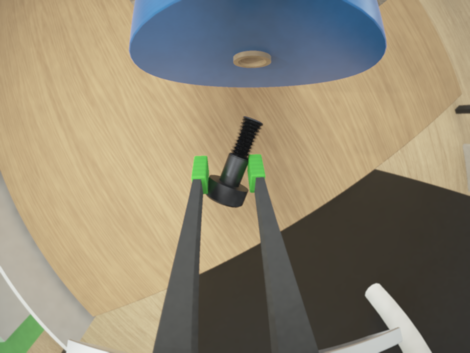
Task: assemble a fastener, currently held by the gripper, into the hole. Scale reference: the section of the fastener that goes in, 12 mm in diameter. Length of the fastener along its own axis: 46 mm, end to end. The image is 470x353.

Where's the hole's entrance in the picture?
(252, 62)

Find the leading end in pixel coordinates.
(253, 120)

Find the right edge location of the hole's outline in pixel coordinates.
(264, 62)

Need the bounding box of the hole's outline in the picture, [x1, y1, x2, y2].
[240, 58, 264, 65]

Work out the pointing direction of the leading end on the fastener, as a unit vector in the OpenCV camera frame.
[0.36, -0.92, -0.16]

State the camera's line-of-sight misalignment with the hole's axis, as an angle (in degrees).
70.3

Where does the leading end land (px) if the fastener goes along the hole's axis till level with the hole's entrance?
(251, 62)

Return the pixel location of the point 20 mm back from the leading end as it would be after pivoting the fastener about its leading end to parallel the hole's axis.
(254, 157)

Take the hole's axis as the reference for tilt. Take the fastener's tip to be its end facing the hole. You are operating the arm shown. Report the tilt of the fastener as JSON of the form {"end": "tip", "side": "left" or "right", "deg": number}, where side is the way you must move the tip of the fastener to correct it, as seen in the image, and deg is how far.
{"end": "tip", "side": "left", "deg": 22.1}

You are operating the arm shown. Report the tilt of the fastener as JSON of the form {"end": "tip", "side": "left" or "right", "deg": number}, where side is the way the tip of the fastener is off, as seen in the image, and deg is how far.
{"end": "tip", "side": "right", "deg": 22.1}

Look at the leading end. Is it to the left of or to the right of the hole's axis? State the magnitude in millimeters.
0 mm
